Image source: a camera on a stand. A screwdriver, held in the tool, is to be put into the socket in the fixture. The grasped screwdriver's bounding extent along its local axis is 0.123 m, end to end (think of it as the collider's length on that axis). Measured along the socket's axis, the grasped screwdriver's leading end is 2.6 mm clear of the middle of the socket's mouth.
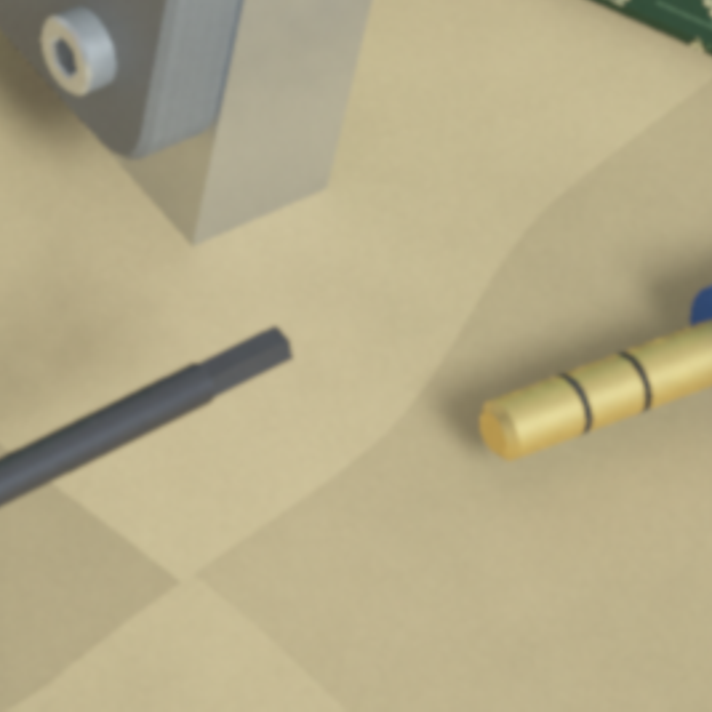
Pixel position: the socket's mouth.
(63, 56)
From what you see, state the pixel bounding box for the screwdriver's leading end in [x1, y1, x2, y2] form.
[267, 324, 294, 362]
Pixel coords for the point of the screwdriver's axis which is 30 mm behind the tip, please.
(36, 464)
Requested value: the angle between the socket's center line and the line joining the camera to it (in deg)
62°
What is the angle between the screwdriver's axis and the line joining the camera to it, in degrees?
60°
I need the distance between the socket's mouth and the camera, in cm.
39.7 cm
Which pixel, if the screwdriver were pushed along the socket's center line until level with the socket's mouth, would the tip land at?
(301, 334)
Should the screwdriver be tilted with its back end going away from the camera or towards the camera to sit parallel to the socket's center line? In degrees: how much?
Away, 1°
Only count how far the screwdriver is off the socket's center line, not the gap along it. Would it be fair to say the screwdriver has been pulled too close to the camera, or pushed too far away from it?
pulled
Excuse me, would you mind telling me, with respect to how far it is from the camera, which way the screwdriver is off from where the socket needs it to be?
Too near the camera
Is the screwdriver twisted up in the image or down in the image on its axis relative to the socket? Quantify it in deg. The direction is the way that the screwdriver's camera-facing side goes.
Hard to tell from this view: probably between 15° up and 14° down. A closer look or another angle would help.
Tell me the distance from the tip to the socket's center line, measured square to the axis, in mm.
41.3 mm
